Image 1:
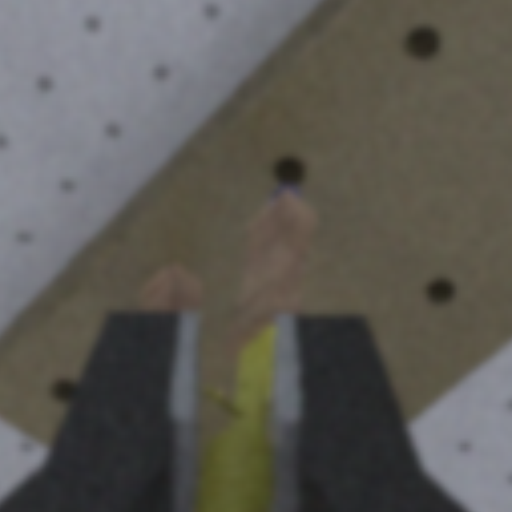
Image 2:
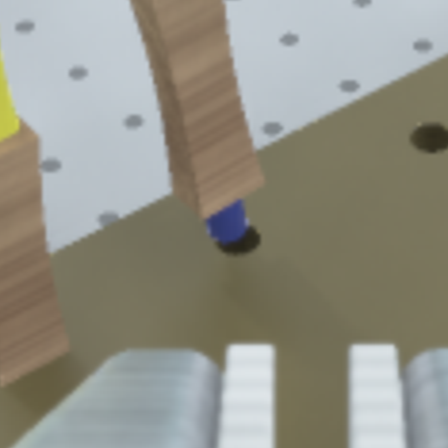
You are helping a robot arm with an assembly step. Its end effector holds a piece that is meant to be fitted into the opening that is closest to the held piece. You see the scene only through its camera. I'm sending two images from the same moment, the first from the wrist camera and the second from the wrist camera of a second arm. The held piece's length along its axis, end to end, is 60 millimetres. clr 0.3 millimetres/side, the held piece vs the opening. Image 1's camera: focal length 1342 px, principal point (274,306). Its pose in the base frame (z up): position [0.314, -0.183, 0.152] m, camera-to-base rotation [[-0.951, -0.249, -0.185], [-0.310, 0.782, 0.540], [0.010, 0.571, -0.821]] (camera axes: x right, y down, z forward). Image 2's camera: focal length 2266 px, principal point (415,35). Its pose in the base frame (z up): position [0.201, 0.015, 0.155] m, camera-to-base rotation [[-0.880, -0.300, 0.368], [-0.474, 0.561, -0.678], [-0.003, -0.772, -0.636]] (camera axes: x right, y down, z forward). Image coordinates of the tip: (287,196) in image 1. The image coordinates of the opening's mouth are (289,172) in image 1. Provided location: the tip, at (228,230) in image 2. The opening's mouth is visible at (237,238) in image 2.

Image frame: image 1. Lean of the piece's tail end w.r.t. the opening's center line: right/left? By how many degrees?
6° left
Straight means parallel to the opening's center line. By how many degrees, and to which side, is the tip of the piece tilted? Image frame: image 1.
6° to the right
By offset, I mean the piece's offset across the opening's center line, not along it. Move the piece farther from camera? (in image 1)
No
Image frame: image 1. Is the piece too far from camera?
Yes
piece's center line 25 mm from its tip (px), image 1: (266,316)
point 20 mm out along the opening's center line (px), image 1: (293,262)
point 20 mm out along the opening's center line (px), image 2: (225,72)
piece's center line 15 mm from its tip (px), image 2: (200,104)
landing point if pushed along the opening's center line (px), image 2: (229,251)
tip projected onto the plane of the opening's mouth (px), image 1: (287,185)
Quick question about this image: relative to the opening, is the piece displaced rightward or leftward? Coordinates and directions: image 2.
It's displaced leftward.
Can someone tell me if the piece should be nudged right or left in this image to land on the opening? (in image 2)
It should be nudged right.
